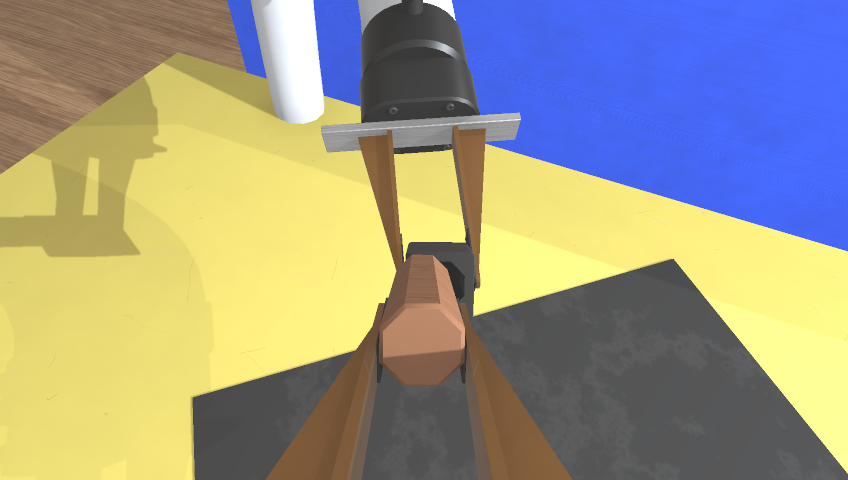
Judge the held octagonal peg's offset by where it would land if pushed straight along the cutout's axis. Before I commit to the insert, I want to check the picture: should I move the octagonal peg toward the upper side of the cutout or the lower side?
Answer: Move it toward the lower side in the picture.
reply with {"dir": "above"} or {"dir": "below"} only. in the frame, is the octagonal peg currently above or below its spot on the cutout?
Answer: {"dir": "above"}
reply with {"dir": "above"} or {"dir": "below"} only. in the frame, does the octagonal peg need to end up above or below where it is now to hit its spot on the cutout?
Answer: {"dir": "below"}
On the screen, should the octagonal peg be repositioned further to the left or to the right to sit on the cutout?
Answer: It should be repositioned further to the right.
